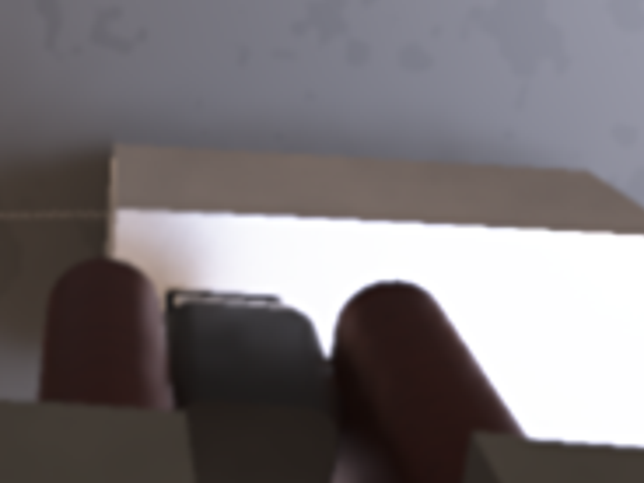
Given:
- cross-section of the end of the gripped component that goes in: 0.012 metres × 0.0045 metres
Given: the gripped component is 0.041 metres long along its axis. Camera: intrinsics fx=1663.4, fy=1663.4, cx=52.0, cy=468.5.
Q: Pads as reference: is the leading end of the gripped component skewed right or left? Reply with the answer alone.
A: Right

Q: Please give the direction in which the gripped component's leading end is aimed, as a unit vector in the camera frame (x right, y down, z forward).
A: [0.06, -0.34, 0.94]

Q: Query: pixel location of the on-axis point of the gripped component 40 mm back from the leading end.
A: (252, 452)

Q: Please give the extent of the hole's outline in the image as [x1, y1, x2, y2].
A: [161, 288, 282, 340]

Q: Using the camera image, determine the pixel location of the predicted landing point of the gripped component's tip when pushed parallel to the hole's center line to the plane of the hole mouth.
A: (223, 287)

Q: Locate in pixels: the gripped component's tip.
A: (233, 320)

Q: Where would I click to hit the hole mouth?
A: (221, 314)

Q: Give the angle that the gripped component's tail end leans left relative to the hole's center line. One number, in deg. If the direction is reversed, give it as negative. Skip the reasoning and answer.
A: +2.0

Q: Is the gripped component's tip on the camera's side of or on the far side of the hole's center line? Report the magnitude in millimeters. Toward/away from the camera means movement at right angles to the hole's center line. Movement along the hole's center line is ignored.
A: Camera's side, 3 mm

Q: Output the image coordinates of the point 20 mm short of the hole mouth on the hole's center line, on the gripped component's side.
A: (236, 369)

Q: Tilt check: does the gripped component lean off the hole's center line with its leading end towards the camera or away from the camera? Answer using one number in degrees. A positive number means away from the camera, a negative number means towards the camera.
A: +1.4

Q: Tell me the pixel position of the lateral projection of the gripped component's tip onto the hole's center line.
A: (231, 349)
